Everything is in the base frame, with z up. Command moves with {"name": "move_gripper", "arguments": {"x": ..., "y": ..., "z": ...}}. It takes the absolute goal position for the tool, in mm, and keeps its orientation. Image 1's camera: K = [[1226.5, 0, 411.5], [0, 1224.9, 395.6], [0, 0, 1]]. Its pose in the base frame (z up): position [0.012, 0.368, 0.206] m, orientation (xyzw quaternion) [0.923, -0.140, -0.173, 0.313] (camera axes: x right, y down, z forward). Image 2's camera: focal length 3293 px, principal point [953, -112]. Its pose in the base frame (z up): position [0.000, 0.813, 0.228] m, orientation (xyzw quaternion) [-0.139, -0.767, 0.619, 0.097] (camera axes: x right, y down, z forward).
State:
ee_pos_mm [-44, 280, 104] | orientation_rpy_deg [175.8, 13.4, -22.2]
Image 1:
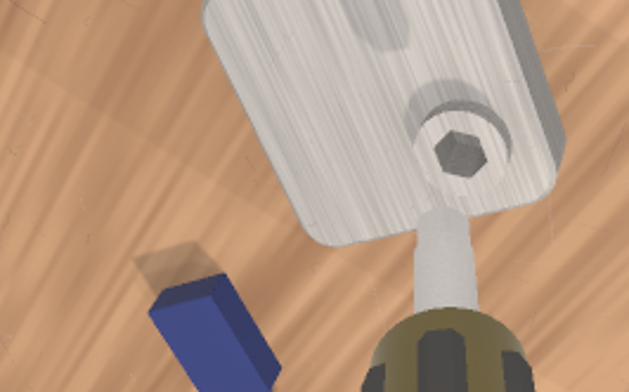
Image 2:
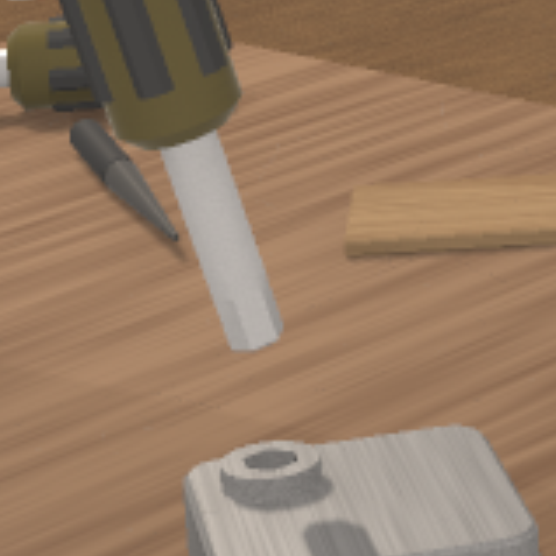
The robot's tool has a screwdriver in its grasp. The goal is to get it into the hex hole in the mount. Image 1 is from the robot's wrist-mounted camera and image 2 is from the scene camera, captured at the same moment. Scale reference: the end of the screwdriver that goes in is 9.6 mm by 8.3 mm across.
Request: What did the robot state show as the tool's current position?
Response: [-44, 280, 104]
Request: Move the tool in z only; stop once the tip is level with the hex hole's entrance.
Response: {"name": "move_gripper", "arguments": {"x": -44, "y": 280, "z": 84}}
